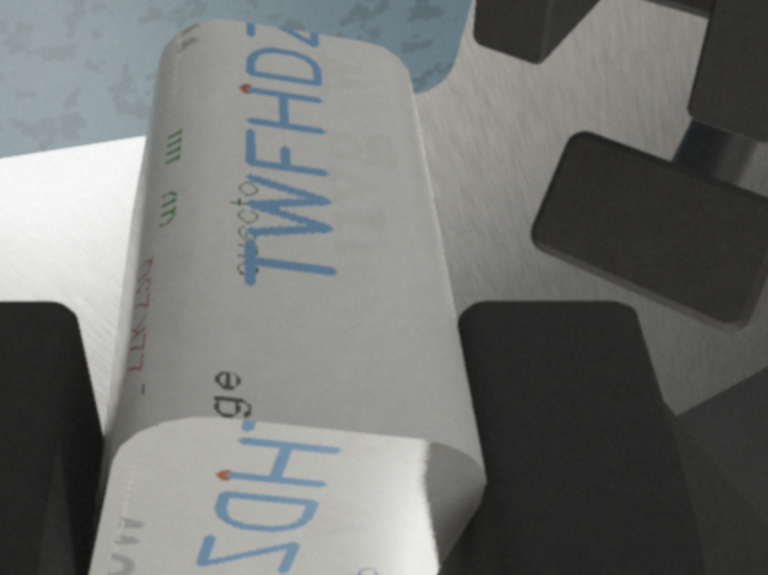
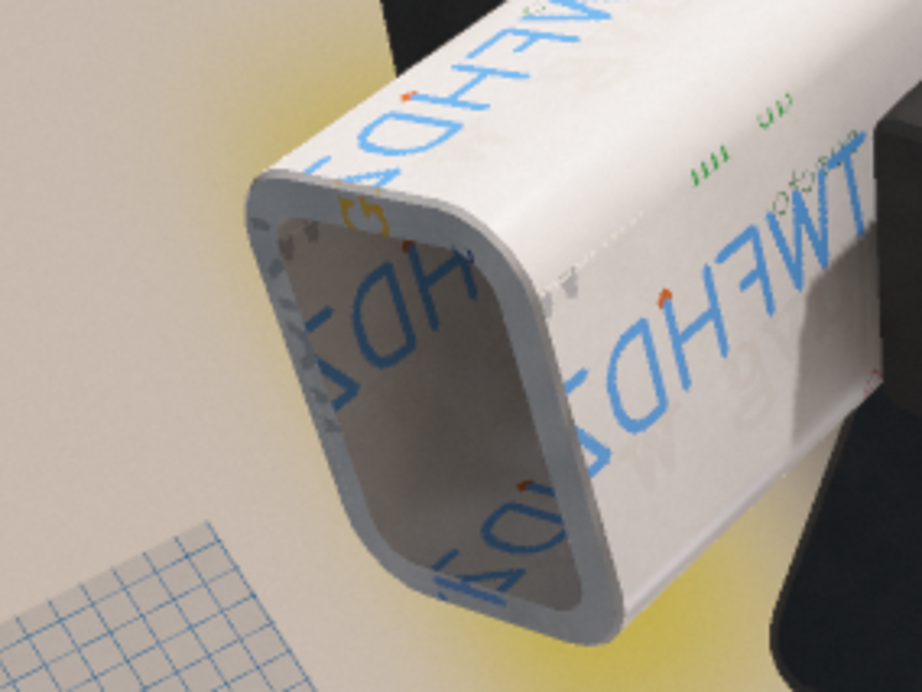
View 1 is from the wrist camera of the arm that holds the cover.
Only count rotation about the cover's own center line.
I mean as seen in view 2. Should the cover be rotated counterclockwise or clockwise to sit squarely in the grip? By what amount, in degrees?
clockwise, 12 degrees
